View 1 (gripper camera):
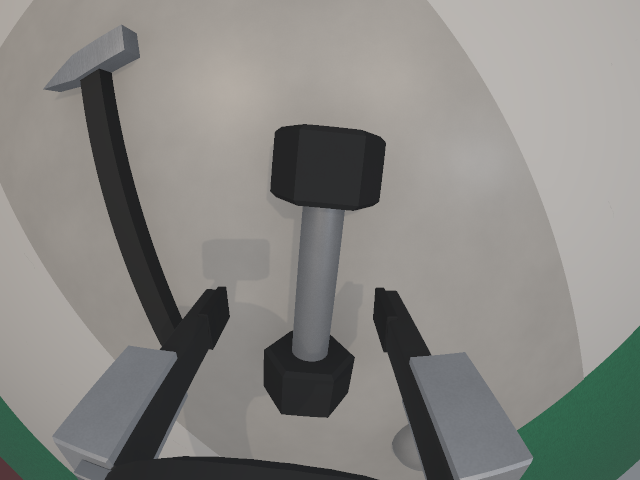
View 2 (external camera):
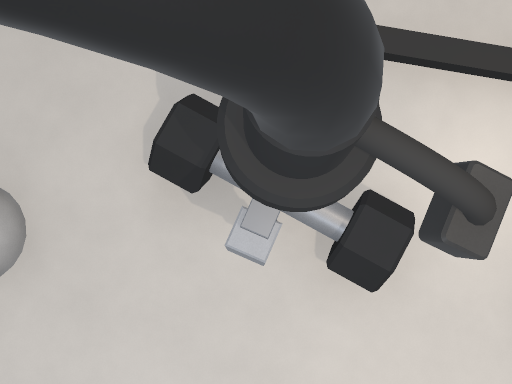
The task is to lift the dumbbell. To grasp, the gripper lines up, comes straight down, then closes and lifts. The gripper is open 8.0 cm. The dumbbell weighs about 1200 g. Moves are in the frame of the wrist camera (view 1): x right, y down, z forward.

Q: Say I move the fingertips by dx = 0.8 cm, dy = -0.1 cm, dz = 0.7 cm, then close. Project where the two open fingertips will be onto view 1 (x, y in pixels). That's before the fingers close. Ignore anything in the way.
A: [245, 298] and [386, 299]

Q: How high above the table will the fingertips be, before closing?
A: 4.4 cm

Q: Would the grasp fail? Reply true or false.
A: true

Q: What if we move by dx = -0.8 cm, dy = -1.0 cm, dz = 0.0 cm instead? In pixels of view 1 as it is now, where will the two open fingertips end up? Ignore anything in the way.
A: [213, 284] and [358, 285]

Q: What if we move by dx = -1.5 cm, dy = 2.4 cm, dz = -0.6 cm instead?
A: [202, 345] and [347, 350]

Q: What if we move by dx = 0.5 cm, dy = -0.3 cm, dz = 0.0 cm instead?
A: [236, 296] and [382, 297]
